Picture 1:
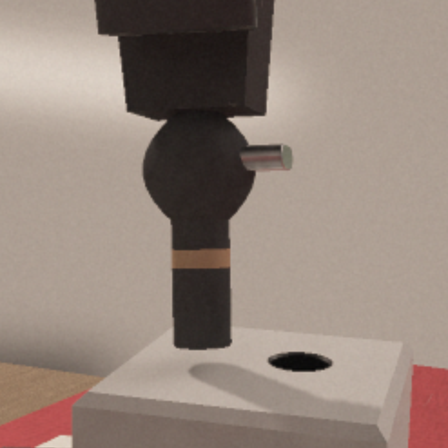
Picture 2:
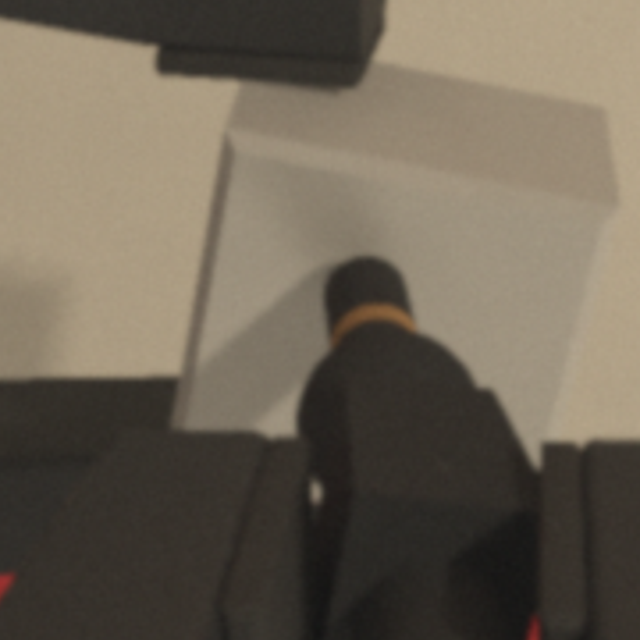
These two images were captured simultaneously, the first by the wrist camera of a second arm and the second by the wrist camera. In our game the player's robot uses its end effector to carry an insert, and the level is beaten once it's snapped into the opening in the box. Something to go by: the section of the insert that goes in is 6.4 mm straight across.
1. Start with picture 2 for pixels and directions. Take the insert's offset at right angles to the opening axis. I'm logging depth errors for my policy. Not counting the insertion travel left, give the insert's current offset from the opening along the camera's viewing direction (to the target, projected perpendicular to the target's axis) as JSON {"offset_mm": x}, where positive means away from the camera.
{"offset_mm": -10.4}
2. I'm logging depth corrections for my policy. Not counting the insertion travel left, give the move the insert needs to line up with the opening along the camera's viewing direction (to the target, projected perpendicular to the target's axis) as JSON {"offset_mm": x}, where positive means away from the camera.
{"offset_mm": 10.4}
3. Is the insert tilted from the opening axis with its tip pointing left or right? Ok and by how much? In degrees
left, 8 deg
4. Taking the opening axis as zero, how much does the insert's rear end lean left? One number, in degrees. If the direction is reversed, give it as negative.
-8
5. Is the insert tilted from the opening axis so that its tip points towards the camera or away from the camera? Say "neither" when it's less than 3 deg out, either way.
away
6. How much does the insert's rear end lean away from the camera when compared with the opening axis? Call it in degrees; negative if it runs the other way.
-4
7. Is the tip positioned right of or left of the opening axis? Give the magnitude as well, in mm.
left, 3.9 mm
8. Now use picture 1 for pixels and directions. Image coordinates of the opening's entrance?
x=299, y=361
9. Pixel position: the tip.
x=202, y=345
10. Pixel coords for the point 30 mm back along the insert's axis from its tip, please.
x=197, y=70
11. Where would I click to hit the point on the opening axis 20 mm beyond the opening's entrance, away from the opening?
x=306, y=184
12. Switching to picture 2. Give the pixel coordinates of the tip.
x=364, y=292
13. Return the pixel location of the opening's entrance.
x=404, y=400
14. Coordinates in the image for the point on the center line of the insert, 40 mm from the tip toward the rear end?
x=428, y=619
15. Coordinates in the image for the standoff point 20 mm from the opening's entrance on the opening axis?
x=390, y=561
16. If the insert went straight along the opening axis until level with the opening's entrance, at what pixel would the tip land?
x=366, y=278
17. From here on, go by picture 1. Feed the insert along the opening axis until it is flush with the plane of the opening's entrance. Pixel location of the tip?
x=202, y=365
